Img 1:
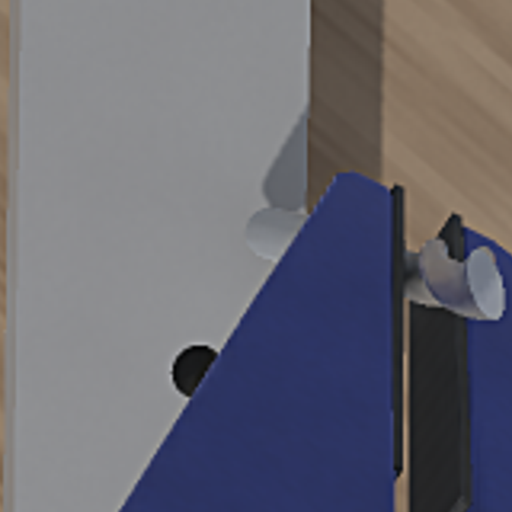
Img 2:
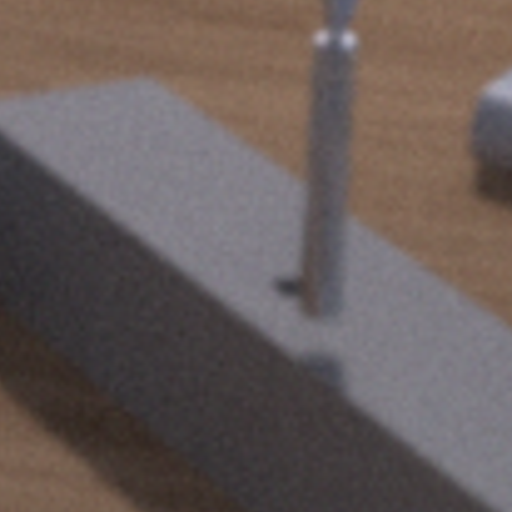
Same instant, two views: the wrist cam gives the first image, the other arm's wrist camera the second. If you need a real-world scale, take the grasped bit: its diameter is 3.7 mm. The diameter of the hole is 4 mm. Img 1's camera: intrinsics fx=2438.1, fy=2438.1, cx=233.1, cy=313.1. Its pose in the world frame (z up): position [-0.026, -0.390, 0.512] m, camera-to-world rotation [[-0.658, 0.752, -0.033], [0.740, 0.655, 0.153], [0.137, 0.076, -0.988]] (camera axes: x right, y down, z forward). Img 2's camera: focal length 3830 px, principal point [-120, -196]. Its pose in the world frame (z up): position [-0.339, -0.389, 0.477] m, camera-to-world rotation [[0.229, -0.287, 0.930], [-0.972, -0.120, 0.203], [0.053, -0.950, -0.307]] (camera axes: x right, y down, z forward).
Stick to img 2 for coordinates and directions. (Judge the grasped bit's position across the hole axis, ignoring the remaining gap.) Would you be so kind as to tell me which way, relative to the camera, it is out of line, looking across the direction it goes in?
Toward the camera
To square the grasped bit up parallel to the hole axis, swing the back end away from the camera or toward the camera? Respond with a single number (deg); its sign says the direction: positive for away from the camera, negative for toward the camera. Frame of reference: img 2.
1
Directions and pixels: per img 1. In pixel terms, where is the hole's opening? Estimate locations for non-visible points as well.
[199, 372]
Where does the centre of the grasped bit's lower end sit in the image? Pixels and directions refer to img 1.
[269, 232]
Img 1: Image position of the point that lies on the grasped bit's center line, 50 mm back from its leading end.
[453, 276]
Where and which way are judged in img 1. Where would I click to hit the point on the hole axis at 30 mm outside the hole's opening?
[258, 421]
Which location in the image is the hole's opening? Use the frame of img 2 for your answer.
[294, 287]
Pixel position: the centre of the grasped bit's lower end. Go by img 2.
[319, 313]
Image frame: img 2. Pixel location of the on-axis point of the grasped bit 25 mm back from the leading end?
[335, 40]
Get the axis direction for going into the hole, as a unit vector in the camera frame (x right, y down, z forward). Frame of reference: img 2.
[-0.05, 0.95, 0.31]
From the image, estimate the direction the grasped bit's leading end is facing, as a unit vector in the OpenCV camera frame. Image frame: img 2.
[-0.02, 0.95, 0.32]
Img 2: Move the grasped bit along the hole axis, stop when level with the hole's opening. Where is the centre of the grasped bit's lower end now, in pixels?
[316, 344]
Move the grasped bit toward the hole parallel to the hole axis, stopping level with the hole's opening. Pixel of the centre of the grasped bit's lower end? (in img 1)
[263, 230]
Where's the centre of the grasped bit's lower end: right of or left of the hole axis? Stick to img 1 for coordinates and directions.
right
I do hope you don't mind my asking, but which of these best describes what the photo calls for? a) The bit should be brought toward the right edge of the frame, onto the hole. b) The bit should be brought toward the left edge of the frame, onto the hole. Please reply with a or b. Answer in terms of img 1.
b
